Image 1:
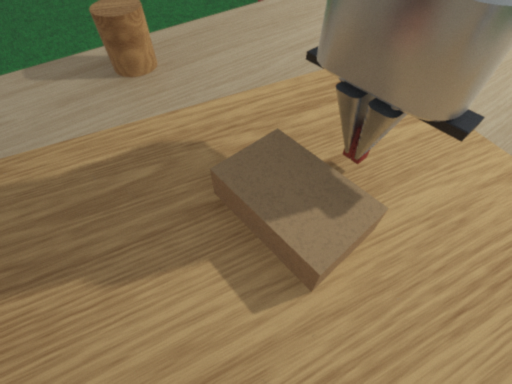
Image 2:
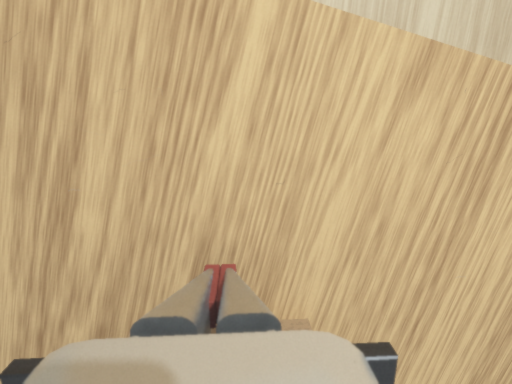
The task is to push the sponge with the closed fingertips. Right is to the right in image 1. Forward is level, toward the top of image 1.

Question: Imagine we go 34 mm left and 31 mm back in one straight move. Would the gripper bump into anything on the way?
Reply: Yes
